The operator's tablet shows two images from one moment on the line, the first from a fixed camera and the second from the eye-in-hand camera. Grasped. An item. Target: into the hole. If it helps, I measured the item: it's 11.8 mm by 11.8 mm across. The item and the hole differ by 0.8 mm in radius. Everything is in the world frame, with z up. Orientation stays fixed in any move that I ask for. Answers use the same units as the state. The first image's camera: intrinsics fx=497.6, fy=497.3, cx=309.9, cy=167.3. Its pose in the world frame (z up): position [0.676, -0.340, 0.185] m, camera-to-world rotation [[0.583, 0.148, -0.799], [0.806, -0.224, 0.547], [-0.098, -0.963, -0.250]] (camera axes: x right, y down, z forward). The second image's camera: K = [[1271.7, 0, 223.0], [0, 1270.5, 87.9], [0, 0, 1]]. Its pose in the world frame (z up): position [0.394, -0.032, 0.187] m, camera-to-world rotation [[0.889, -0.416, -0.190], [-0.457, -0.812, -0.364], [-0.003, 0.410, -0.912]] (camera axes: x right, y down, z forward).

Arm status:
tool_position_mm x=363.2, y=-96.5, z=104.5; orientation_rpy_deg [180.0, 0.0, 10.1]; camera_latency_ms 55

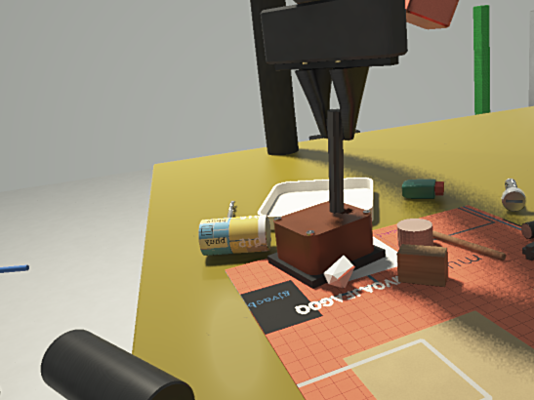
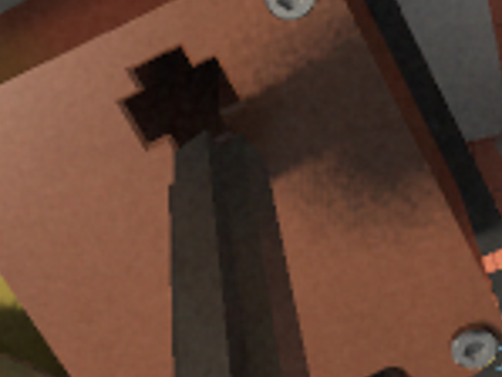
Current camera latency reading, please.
55 ms
